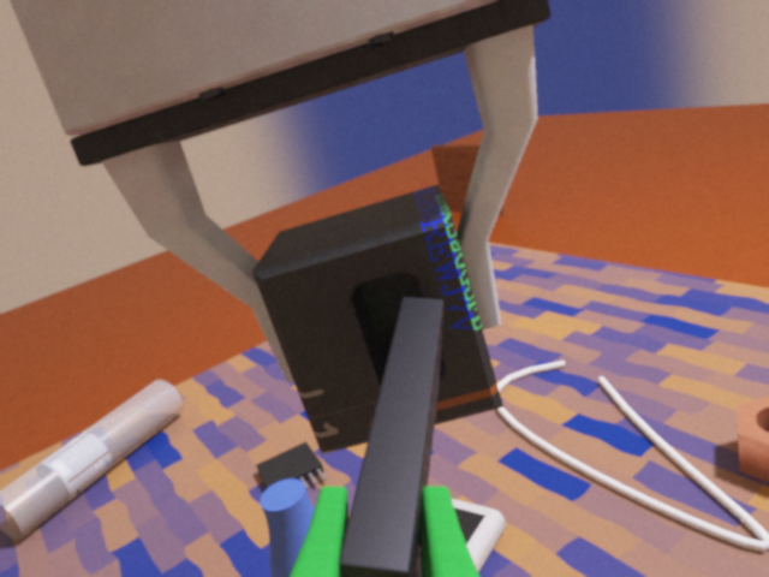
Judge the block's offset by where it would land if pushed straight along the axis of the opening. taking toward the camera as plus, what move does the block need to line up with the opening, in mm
-1.0 mm
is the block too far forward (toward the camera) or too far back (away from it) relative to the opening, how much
too far forward, 1.0 mm
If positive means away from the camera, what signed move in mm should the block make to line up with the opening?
+1.0 mm
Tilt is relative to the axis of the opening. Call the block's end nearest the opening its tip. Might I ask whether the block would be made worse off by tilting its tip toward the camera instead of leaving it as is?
Yes
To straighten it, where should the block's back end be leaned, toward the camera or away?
It should be leaned toward the camera.
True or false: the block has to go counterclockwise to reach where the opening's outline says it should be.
True.
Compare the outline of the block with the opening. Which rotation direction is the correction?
Counterclockwise
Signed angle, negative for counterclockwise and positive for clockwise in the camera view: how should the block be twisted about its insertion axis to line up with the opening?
-18°
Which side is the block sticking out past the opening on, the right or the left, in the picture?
right
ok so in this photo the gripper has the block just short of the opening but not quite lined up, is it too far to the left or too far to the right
too far to the right
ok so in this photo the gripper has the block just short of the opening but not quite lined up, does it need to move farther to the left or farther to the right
farther to the left
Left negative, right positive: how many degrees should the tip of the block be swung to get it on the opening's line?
-8°
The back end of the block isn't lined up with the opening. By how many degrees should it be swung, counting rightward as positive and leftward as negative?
+8°
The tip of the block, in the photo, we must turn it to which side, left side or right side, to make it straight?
left
